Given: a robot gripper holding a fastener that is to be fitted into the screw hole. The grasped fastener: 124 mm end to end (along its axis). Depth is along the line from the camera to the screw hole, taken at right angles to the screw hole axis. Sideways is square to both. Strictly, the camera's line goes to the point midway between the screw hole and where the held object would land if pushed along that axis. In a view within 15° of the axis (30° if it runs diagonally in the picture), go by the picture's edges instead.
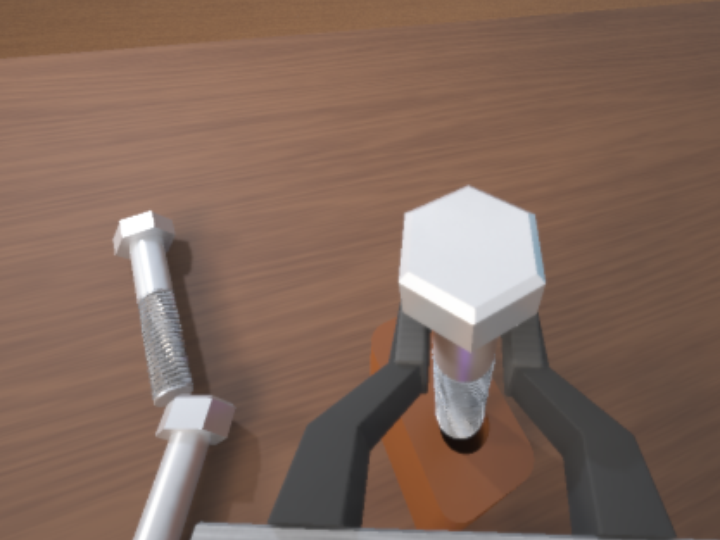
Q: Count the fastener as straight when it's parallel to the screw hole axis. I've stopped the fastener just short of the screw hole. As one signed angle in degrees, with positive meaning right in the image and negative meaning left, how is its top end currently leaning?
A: -6.2°

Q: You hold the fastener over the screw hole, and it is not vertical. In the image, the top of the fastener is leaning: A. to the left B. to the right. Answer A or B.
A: A

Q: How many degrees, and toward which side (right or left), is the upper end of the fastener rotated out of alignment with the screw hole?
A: 6.2° to the left

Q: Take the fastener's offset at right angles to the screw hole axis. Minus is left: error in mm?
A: -3.9 mm

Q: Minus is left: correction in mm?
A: 3.9 mm

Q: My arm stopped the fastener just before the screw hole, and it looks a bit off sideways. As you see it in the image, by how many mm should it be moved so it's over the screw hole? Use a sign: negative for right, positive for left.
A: -3.9 mm
